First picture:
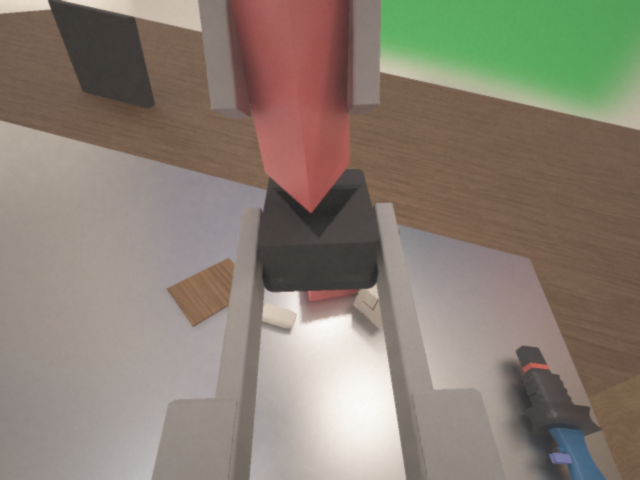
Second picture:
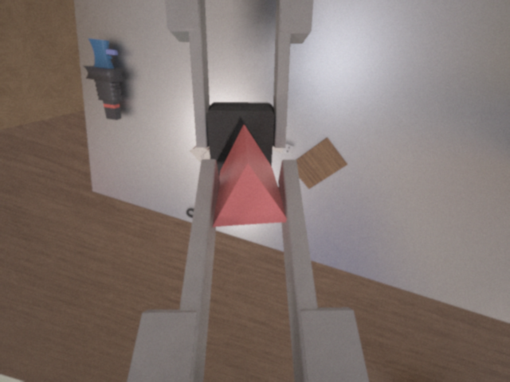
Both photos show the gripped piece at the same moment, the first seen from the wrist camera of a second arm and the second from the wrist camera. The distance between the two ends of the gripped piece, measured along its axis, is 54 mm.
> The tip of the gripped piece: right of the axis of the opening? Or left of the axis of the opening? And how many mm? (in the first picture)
left, 2.9 mm
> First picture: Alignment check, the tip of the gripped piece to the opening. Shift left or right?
right
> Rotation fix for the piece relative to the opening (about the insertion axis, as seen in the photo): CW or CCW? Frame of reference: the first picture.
CW
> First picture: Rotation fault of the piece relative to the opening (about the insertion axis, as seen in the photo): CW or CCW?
CCW
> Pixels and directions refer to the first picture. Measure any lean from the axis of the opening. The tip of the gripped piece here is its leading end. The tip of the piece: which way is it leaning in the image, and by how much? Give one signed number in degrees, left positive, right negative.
-3°
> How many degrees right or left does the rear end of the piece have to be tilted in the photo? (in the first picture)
3° right.
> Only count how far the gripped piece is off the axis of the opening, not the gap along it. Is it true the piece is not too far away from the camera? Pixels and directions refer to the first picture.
No
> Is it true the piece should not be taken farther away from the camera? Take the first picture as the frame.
Yes
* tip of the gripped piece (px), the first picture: [308, 181]
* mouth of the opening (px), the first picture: [317, 201]
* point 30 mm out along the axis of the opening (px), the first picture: [314, 119]
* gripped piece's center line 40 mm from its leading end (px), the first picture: [293, 48]
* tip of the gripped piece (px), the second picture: [245, 155]
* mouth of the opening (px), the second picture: [241, 148]
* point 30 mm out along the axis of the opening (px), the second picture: [239, 168]
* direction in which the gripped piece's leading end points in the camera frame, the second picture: [-0.07, -0.50, 0.86]
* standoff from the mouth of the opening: 7.6 mm
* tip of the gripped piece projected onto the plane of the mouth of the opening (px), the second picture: [245, 151]
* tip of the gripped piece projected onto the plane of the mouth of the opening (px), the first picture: [309, 199]
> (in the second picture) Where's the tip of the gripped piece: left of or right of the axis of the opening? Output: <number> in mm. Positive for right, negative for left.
3.1
